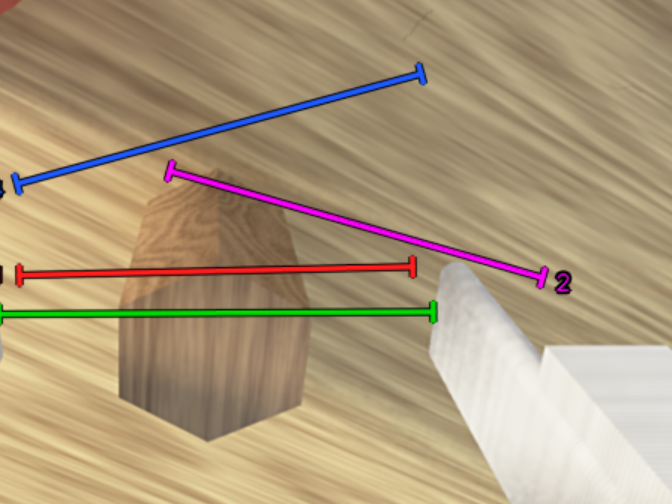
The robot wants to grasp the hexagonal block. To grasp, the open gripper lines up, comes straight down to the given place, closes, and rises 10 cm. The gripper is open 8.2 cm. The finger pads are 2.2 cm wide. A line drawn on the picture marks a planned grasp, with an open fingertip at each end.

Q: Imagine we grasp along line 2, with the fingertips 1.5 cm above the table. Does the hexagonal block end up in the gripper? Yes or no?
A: No
